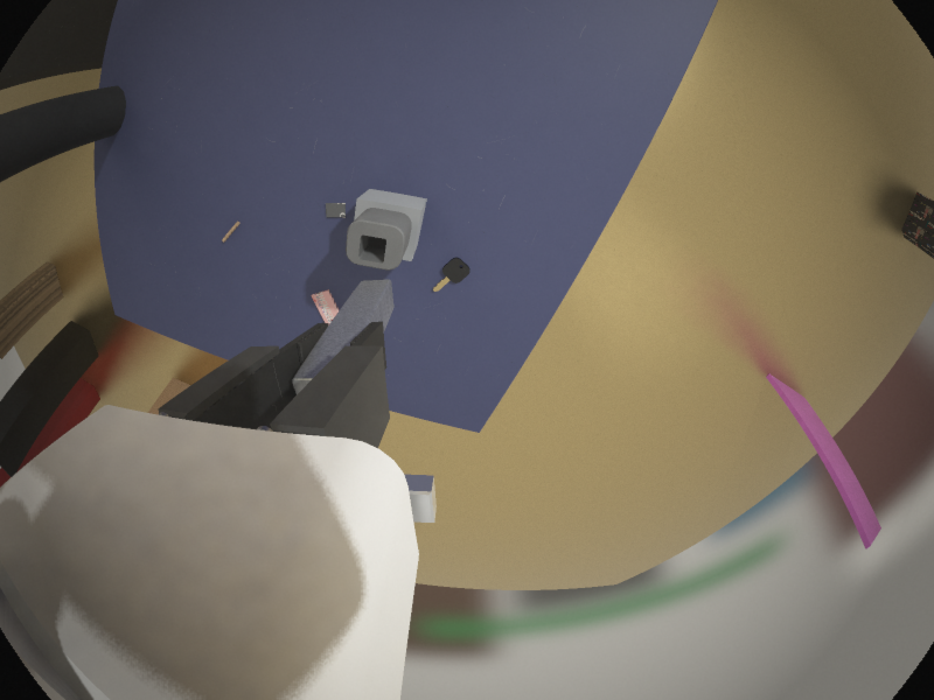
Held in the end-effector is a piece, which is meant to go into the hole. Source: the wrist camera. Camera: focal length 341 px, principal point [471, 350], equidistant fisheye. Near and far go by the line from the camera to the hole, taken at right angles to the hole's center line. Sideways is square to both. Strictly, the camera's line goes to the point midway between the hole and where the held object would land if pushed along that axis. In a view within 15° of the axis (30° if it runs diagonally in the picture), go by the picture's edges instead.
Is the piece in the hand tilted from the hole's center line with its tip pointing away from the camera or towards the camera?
Away
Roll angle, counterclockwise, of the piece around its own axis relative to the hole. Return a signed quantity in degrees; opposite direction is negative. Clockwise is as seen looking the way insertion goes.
14.3
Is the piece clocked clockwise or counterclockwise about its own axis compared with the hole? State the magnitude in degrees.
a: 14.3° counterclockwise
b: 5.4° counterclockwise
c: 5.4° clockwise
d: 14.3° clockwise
a
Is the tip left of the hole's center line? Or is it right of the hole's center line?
Right
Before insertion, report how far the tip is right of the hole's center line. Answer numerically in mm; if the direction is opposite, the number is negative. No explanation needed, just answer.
19
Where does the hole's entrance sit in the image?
[372, 249]
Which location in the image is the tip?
[377, 295]
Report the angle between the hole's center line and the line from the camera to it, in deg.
25.7
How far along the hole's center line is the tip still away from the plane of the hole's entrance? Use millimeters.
59 mm
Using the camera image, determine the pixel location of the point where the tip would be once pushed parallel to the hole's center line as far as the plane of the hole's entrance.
[393, 259]
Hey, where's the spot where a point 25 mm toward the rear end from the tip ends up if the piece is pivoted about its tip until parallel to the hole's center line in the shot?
[368, 315]
